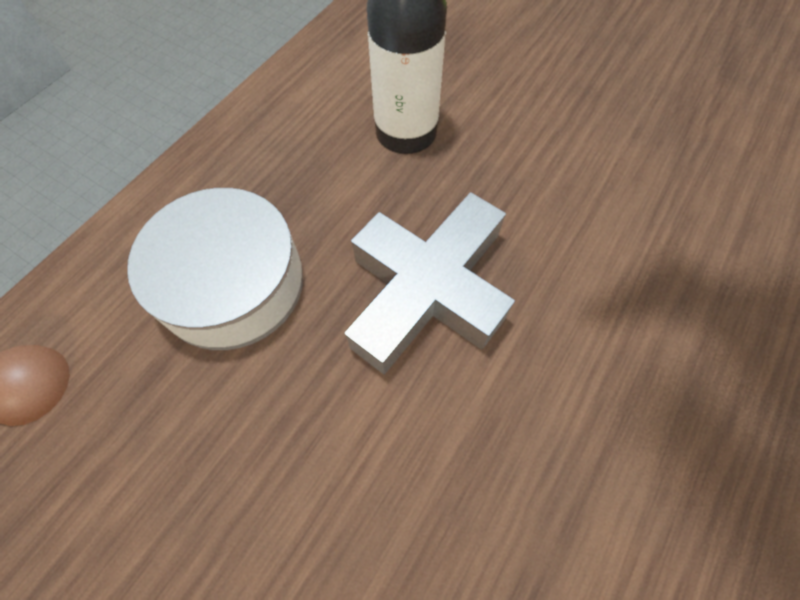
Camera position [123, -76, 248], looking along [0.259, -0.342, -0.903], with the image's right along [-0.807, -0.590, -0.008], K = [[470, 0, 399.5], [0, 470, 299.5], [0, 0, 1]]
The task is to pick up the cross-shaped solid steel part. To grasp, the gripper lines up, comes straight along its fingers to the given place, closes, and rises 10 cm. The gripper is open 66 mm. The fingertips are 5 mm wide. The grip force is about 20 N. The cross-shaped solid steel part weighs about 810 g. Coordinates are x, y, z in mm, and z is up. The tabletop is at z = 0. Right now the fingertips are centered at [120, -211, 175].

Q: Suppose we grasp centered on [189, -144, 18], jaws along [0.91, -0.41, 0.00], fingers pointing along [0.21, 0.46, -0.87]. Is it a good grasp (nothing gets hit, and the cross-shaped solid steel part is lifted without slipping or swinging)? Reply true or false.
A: false
